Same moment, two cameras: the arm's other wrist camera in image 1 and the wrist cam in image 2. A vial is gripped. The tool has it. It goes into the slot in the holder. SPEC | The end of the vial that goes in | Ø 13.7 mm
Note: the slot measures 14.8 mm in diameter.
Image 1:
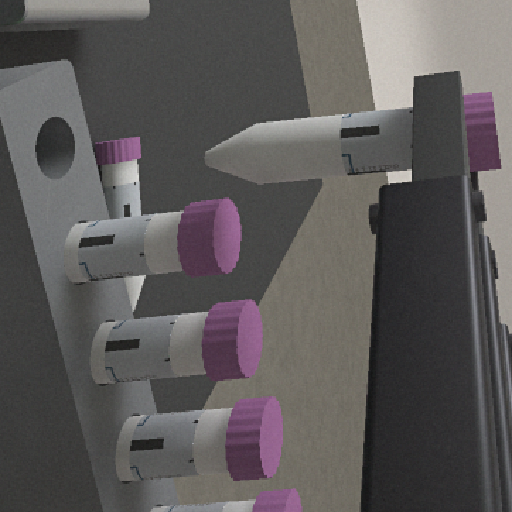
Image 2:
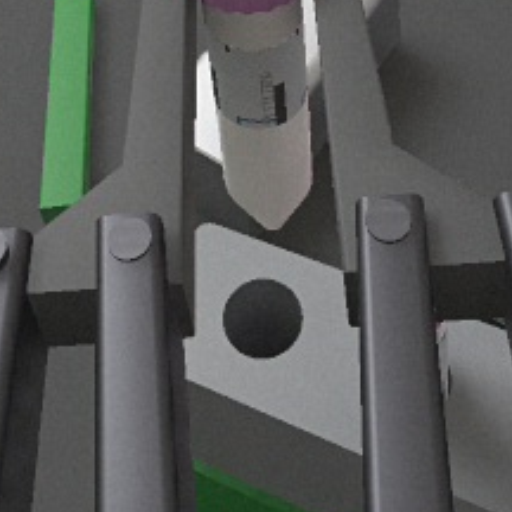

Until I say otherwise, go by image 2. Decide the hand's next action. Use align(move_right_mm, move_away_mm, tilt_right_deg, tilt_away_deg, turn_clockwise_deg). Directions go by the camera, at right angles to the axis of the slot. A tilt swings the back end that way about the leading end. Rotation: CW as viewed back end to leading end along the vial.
align(-4.5, 5.5, -2, 0, 0)

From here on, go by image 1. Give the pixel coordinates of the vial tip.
(207, 158)

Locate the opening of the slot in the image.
(56, 147)

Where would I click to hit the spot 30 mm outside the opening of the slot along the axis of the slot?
(173, 131)

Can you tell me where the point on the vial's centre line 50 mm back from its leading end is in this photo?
(419, 137)

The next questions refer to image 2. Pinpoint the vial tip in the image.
(272, 220)

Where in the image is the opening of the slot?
(262, 317)

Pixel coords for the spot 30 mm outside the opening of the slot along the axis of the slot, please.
(245, 222)

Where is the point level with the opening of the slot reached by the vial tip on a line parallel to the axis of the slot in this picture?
(292, 343)

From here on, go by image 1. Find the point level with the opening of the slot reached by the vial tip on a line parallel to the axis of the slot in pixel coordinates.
(57, 178)

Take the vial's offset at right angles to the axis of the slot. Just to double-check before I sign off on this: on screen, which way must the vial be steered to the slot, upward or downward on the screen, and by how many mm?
Upward, 7.1 mm

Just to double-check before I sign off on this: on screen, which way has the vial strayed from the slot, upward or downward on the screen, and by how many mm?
Downward, 7.1 mm
